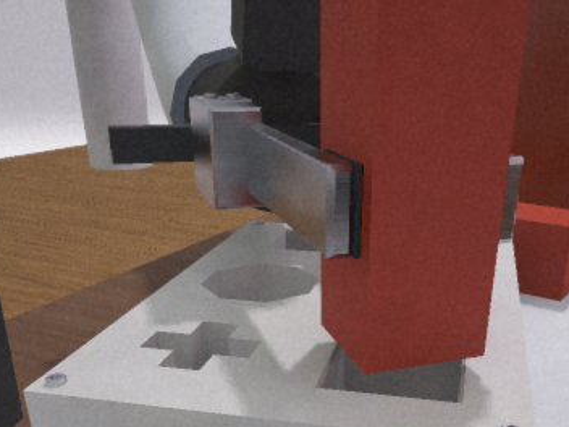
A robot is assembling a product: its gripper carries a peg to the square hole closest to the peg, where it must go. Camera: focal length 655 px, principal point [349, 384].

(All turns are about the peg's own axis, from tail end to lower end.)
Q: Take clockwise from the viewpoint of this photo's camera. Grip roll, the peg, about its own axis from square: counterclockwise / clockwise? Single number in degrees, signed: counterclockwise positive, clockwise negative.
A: 0
